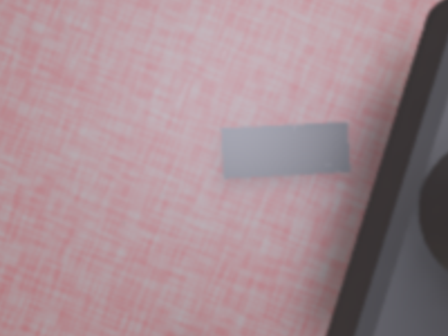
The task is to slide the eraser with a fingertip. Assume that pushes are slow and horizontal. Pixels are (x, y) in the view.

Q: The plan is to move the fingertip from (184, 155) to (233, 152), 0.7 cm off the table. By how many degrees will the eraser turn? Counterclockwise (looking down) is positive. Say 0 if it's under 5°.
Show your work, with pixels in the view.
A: In the view, it goes mostly right.
The center of mass is at (284, 149).
The push's line passes through the center of mass.
Pushing right, through the center of mass, slides it with almost no turn.
Answer: 0
